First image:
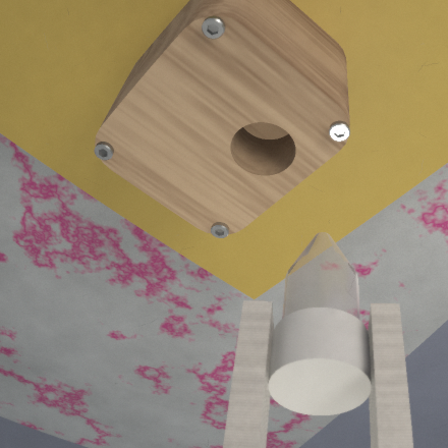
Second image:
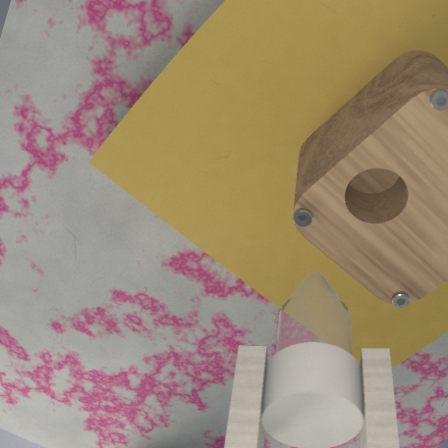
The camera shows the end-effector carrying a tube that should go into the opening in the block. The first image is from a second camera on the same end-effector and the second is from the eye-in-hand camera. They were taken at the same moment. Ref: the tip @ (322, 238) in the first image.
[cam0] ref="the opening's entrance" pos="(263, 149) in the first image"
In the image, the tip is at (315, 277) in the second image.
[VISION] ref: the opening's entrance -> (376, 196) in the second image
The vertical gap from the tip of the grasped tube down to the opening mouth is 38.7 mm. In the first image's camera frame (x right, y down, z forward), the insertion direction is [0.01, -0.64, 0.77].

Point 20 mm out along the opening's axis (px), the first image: (256, 193)
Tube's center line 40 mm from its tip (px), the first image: (320, 372)
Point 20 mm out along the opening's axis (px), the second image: (381, 232)
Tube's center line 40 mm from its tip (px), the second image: (312, 406)
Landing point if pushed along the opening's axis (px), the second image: (317, 199)
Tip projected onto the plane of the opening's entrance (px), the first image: (323, 146)
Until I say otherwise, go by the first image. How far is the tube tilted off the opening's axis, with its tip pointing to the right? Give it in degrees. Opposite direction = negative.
1
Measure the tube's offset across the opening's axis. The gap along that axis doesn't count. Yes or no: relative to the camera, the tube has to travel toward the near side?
No
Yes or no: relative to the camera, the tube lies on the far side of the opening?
No
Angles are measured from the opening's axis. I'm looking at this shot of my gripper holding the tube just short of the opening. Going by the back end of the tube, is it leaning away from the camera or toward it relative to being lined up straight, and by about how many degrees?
Toward the camera, 3°
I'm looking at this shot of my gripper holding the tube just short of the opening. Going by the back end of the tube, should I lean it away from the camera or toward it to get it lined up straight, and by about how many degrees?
Away from the camera, 3°
